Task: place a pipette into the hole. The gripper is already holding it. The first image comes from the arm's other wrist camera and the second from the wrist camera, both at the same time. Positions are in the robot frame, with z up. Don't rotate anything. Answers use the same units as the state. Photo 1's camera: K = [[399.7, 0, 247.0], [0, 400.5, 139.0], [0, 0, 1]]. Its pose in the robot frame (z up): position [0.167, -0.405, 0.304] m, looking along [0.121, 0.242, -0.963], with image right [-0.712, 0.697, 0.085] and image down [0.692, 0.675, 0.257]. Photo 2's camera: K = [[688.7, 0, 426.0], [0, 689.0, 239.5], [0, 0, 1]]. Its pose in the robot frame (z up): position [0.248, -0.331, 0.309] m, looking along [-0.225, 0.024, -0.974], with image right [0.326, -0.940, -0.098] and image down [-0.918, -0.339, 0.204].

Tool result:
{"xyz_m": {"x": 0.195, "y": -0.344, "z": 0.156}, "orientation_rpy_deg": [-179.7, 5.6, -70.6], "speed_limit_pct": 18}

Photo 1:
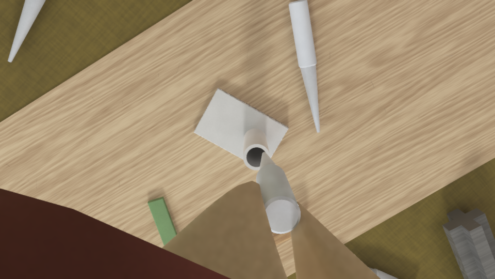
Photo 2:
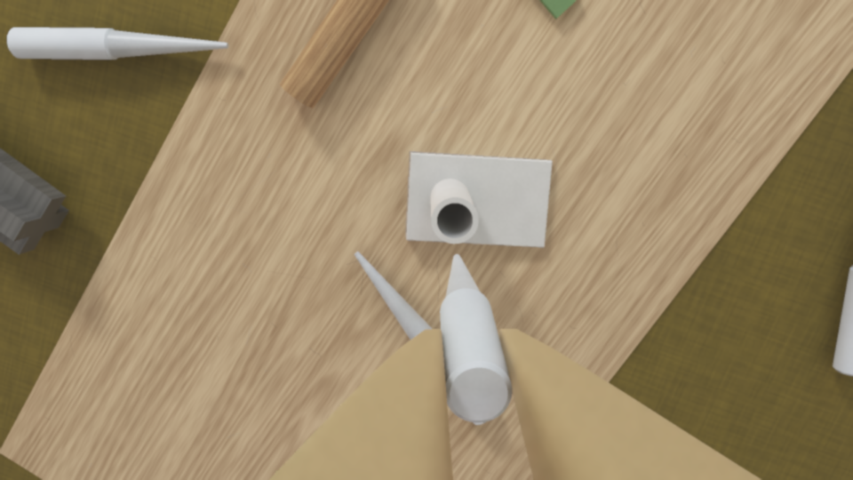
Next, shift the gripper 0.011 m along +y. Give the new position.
{"x": 0.195, "y": -0.333, "z": 0.156}
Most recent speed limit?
18%
